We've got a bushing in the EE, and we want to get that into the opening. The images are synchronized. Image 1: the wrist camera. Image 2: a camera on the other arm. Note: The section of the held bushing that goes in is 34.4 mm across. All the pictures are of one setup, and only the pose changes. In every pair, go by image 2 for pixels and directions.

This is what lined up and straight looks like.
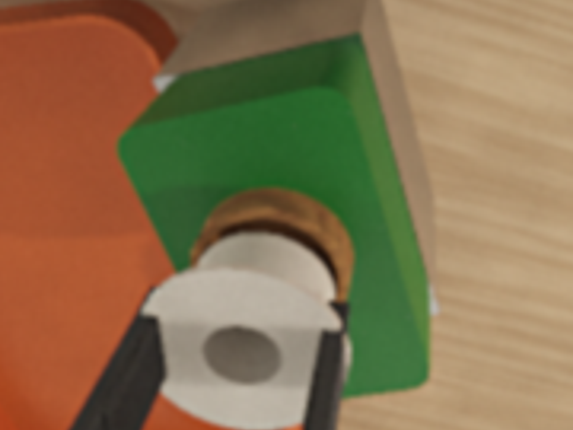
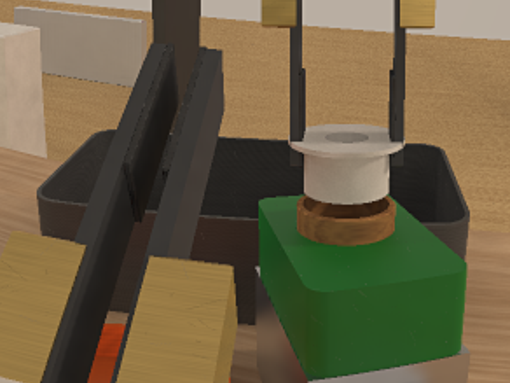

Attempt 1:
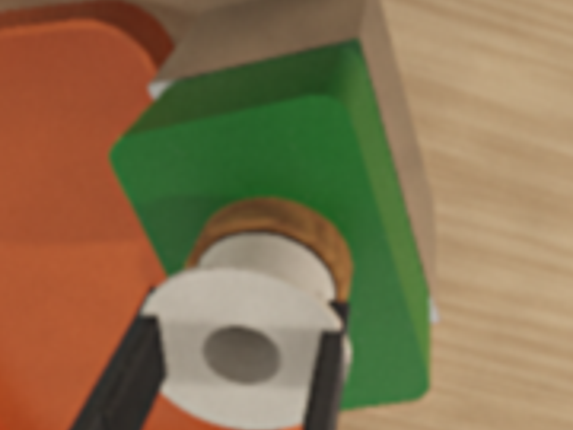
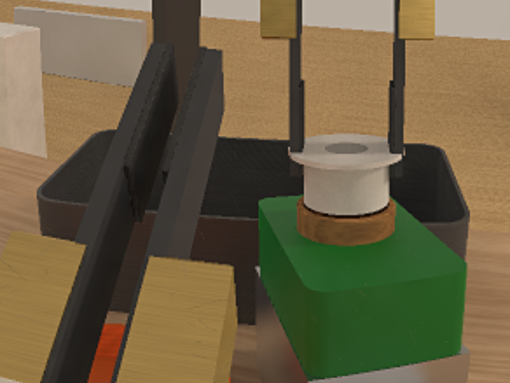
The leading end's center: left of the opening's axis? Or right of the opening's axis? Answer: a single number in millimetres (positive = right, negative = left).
0.0
